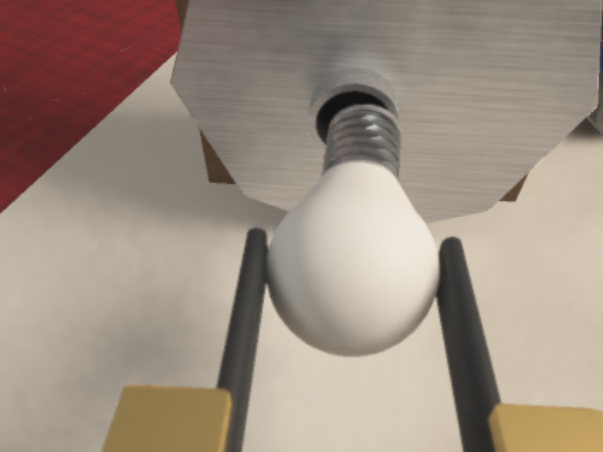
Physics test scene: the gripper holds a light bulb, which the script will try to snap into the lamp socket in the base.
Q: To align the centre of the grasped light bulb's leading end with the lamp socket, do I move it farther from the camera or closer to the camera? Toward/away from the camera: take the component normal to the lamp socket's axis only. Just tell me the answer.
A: farther
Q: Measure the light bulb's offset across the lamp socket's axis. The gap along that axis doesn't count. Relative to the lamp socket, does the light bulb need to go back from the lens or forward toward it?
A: Back from the lens, 1.6 mm.
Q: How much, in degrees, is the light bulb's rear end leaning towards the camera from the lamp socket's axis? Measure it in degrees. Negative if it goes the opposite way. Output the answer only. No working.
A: -9.2
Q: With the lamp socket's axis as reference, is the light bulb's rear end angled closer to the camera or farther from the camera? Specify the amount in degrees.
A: 9.2° farther
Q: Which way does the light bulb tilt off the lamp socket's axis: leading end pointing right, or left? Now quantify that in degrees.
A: 3.2° right
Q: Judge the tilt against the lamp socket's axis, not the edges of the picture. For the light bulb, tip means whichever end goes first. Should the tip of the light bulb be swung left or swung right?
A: It should be swung left.
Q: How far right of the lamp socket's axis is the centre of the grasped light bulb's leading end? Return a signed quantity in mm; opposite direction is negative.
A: 2.7
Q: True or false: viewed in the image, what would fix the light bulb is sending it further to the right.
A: False
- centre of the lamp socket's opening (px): x=353, y=124
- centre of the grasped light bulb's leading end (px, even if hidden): x=364, y=130
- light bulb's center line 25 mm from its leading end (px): x=356, y=219
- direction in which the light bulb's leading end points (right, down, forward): [0.12, -0.87, 0.48]
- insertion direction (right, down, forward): [0.08, -0.78, 0.62]
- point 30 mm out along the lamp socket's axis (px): x=349, y=214
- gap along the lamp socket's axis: 4.4 mm
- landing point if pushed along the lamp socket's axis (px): x=364, y=119
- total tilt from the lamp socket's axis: 9.8°
